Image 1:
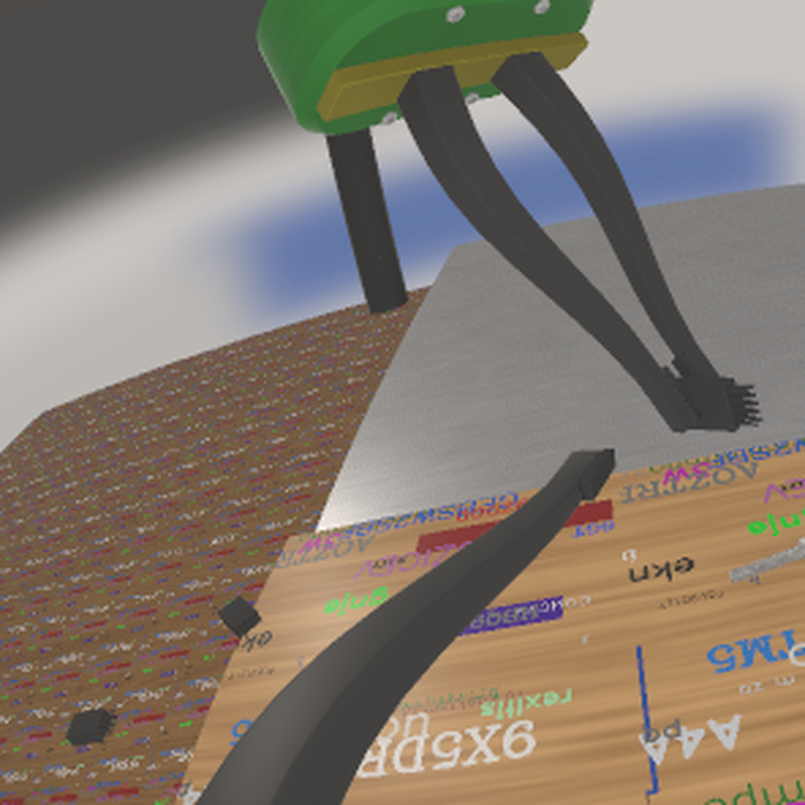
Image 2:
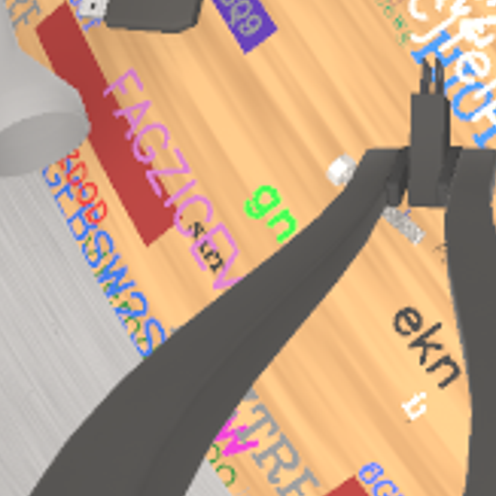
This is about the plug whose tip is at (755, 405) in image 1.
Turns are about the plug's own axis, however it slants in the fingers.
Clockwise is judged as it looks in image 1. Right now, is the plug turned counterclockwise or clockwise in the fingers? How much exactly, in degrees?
counterclockwise, 4°
